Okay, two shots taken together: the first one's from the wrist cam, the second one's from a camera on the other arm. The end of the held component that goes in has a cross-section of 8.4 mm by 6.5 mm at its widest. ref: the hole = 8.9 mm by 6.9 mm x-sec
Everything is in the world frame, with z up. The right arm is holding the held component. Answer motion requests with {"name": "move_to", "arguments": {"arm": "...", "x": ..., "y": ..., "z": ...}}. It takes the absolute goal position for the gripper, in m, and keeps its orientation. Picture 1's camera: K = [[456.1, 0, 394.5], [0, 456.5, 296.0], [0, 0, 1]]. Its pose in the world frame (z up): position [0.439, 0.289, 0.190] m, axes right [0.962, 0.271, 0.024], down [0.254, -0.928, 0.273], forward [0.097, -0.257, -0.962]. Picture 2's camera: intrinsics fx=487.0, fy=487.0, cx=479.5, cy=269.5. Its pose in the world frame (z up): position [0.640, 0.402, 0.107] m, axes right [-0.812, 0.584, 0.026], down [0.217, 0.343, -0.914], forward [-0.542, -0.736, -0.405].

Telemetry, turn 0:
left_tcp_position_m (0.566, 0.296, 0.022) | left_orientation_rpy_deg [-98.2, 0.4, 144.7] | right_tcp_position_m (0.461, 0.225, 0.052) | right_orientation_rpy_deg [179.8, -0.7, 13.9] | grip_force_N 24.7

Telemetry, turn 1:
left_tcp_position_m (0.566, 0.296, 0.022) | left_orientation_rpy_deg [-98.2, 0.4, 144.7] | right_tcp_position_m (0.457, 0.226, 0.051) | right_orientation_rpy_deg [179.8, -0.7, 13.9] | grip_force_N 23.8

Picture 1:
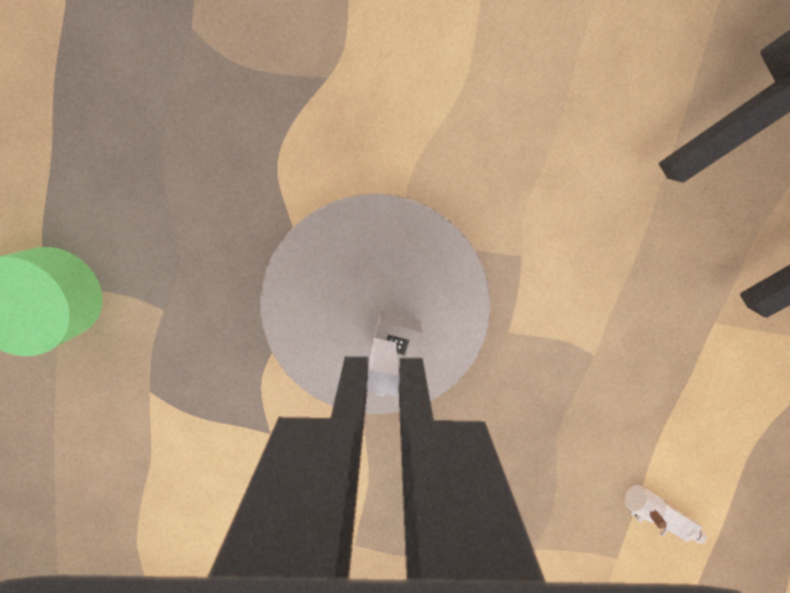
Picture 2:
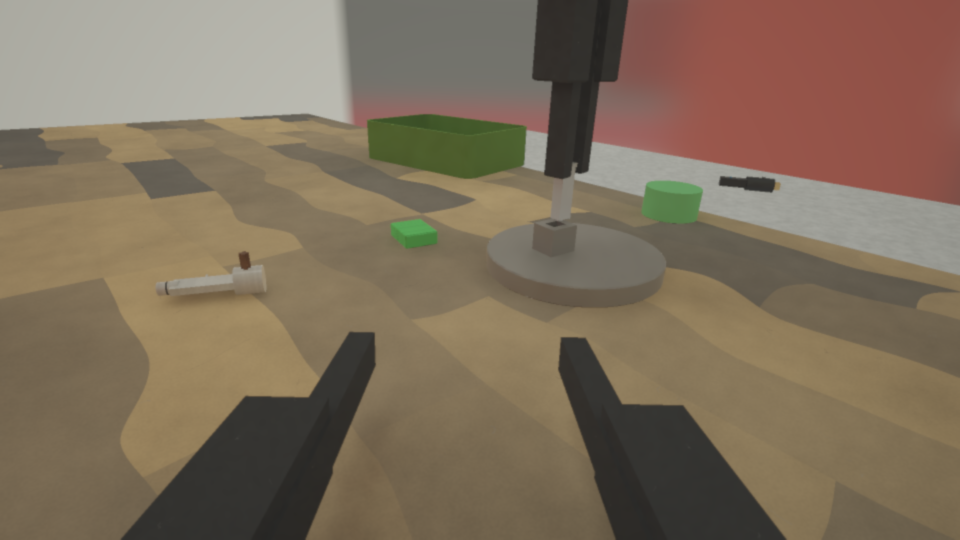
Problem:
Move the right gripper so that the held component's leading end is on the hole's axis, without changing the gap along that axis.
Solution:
{"name": "move_to", "arguments": {"arm": "right", "x": 0.462, "y": 0.228, "z": 0.051}}
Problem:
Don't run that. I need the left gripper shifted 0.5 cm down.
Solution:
{"name": "move_to", "arguments": {"arm": "left", "x": 0.566, "y": 0.296, "z": 0.017}}
